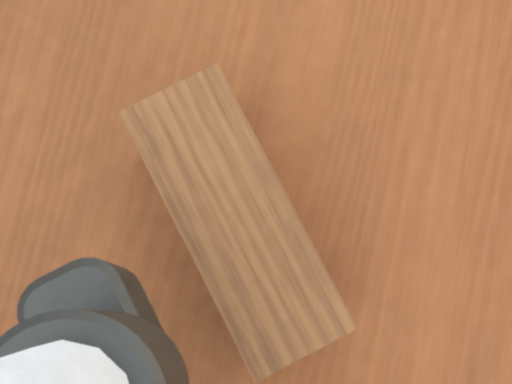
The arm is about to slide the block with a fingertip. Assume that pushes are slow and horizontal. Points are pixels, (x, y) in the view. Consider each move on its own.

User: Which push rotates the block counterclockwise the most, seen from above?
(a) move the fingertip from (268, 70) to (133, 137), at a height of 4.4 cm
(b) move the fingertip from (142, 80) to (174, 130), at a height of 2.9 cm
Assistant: (a)
